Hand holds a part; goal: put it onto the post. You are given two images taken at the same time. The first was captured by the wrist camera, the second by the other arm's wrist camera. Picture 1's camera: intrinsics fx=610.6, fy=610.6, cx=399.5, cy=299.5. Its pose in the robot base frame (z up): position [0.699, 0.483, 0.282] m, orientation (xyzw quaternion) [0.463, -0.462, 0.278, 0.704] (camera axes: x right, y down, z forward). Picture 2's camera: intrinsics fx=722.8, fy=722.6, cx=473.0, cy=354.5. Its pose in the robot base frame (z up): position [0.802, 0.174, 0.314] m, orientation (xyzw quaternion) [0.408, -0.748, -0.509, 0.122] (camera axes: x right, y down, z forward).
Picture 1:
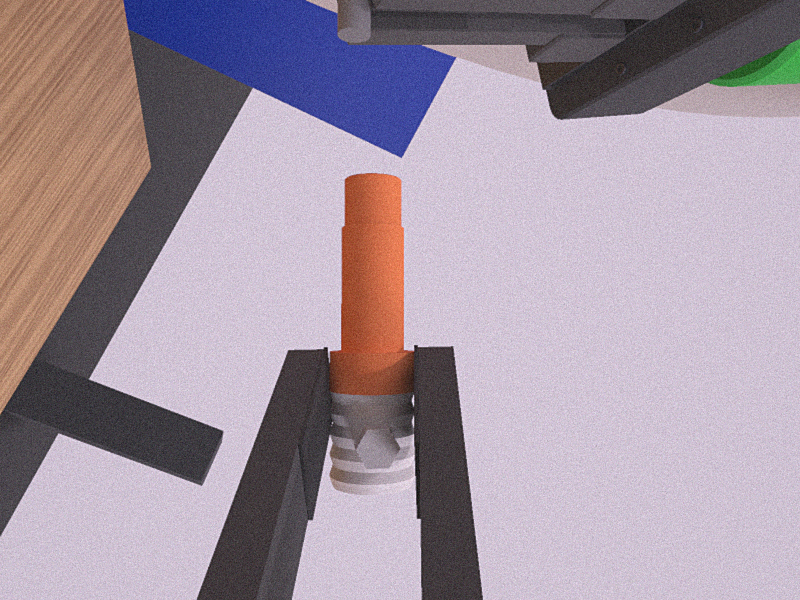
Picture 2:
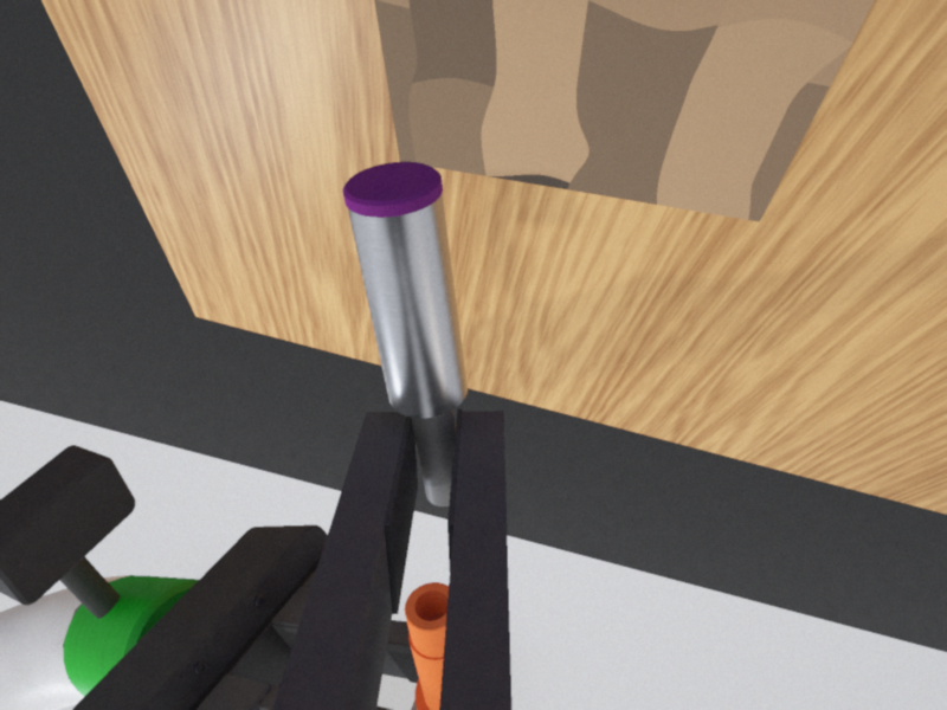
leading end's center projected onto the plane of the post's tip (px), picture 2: (408, 500)
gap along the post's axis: 42 mm
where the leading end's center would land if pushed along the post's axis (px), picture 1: (373, 23)
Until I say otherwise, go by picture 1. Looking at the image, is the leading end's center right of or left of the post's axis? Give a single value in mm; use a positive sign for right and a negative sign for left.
5
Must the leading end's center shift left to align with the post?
yes
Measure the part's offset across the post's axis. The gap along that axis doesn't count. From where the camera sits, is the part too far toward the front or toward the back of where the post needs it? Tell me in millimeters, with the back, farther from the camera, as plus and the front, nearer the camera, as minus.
-7 mm
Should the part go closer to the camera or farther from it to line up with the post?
Farther
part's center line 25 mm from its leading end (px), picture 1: (372, 273)
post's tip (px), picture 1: (353, 35)
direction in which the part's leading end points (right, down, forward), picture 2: [-0.09, -0.79, -0.60]
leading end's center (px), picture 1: (373, 179)
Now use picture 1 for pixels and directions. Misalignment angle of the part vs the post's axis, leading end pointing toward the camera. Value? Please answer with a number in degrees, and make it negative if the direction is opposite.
0.0
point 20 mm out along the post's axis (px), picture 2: (454, 545)
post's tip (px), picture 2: (445, 491)
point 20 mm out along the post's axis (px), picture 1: (353, 105)
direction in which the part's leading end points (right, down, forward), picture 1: [0.00, -1.00, 0.04]
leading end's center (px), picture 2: (431, 605)
